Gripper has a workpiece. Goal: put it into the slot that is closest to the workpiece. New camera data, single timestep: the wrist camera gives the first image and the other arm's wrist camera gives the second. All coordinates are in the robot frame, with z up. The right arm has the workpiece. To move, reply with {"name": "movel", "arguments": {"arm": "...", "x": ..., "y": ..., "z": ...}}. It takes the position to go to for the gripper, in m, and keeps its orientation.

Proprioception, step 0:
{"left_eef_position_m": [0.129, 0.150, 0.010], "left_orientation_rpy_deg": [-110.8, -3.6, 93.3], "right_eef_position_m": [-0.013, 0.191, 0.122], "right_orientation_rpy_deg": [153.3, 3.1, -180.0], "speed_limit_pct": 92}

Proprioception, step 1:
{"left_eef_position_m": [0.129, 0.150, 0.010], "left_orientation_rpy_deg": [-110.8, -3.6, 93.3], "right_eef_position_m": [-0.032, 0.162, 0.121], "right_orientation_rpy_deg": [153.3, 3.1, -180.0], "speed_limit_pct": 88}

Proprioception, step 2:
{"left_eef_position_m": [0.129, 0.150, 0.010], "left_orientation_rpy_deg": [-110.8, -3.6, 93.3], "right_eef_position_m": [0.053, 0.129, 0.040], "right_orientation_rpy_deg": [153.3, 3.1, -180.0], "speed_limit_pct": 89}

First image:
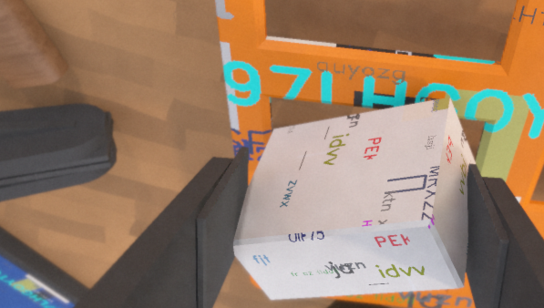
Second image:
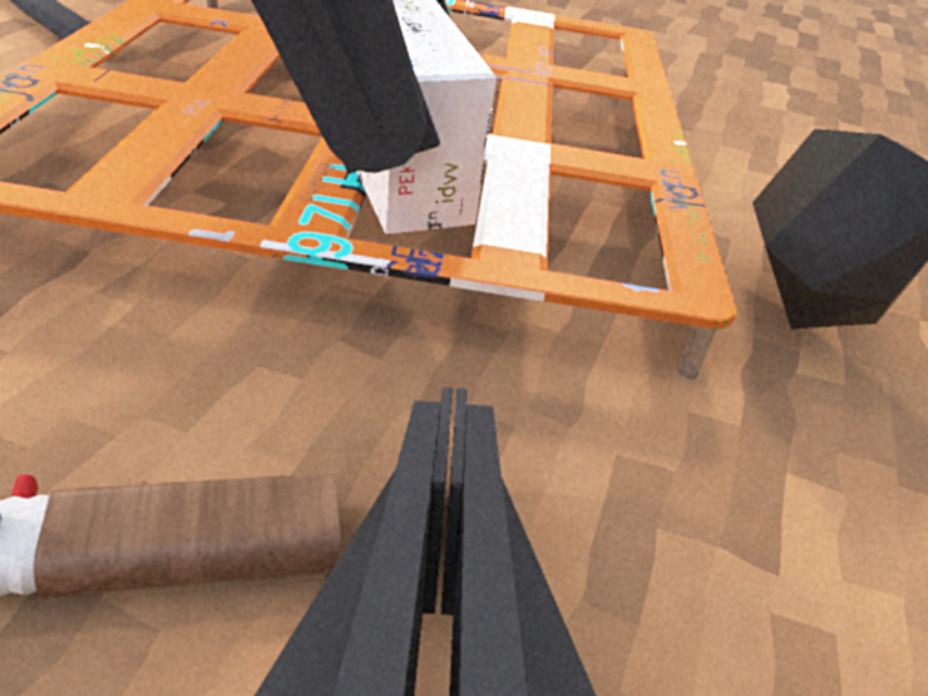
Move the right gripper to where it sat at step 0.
{"name": "movel", "arguments": {"arm": "right", "x": -0.013, "y": 0.191, "z": 0.122}}
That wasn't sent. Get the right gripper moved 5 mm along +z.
{"name": "movel", "arguments": {"arm": "right", "x": 0.053, "y": 0.129, "z": 0.045}}
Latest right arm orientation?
[153.3, 3.1, -180.0]
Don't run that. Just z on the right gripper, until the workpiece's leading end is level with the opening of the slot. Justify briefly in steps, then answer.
Now at [0.053, 0.129, 0.040]
Move by [0.000, 0.000, -0.003]
x: 0.053 + 0.000 = 0.053
y: 0.129 + 0.000 = 0.129
z: 0.040 - 0.003 = 0.037
Final answer: {"name": "movel", "arguments": {"arm": "right", "x": 0.053, "y": 0.129, "z": 0.037}}
